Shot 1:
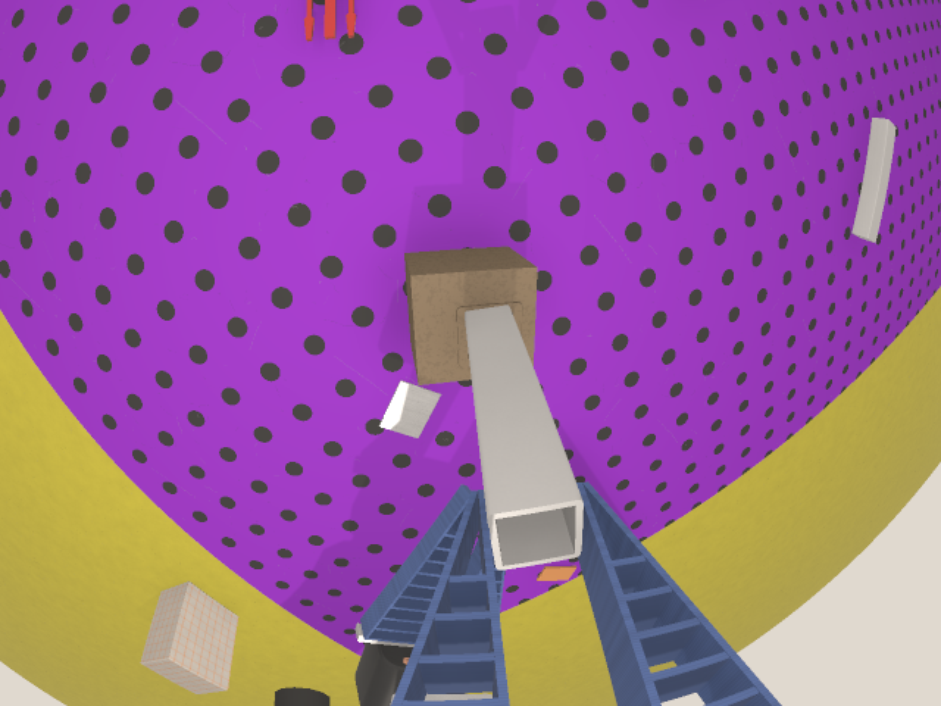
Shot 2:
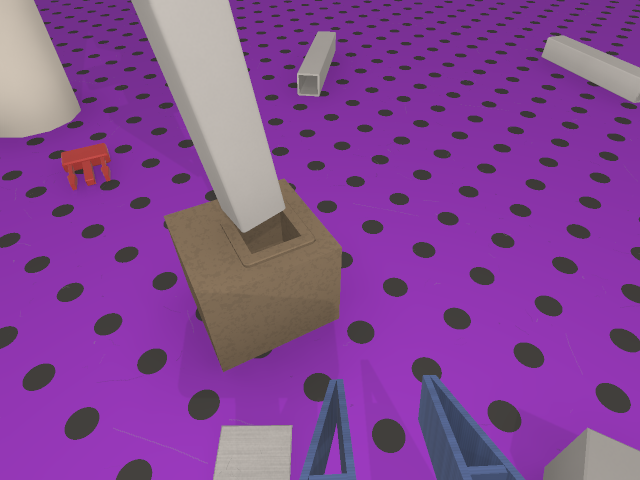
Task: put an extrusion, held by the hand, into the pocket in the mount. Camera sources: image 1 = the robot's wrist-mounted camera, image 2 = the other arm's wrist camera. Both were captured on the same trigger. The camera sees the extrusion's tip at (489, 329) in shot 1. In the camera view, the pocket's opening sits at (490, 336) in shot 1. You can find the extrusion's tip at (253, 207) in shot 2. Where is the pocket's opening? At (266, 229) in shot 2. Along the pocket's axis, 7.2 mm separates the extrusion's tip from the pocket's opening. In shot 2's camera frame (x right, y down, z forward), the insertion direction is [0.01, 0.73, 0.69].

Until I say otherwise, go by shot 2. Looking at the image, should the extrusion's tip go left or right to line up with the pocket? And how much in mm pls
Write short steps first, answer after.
Tip at (253, 207), pocket at (266, 229)
Gap along the axis ≈ 7.2 mm
Pushed straight in, it lands at (255, 221)
Its miss has a component of 10.1 px left
Scale that way ≈ 2.46 px/mm
Offset = 10.1 / 2.46 = 4.1 mm
=> 4.1 mm right
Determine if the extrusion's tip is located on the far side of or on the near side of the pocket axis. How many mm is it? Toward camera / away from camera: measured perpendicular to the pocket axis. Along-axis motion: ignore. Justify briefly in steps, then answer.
Shot 2: tip at (253, 207), pocket at (266, 229)
Shot 1: tip at (489, 329), pocket at (490, 336)
Let g be the gap along the axis, d the offset away from shot 2's camera, and s the offset to the right in shot 2
s ≈ -4.1 mm
In shot 2 it looks 9.1 mm out along the axis: 0.75 g + 0.66 d + 0.01 s = 9.1
In shot 1 it looks -2.8 mm out along the axis: 0.46 g - 0.62 d + 0.64 s = -2.8
Solving: g = 7.2 mm, d = 5.6 mm
=> 5.6 mm to the far side
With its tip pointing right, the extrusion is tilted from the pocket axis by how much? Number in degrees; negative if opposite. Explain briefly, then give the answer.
Tip at (253, 207)
50 mm back along its center line: (211, 91)
If it were straight, that would be at (233, 85)
The difference has a component of 22.7 px left
At about 3.23 px/mm, that's 22.7 / 3.23 = 7.0 mm
Its back end leans asin(7.0 / 50) = 8° that way, so its tip points right
=> 8
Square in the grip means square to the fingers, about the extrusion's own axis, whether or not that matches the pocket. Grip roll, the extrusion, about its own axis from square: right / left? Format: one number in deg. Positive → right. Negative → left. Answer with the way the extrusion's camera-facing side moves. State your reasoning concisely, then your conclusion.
Across its tip, its midline runs from (231, 220) to (273, 196)
Square in the fingers, that would run from (230, 218) to (275, 197)
So it's rolled about 7° right
=> 7
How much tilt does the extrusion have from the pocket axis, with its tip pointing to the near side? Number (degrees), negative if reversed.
-3
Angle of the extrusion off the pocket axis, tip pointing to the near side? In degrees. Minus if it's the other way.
-3
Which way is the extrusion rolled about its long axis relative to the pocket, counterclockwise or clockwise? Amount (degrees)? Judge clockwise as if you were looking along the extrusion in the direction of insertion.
7° counterclockwise
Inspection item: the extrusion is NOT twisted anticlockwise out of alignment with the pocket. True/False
False
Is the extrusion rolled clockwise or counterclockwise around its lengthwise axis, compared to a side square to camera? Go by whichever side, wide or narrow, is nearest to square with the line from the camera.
counterclockwise
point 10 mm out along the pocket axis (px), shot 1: (496, 345)
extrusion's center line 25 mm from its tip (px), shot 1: (495, 354)
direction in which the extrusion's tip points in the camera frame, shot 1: [-0.04, -0.42, 0.91]
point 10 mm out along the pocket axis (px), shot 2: (263, 209)
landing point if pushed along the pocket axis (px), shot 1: (485, 323)
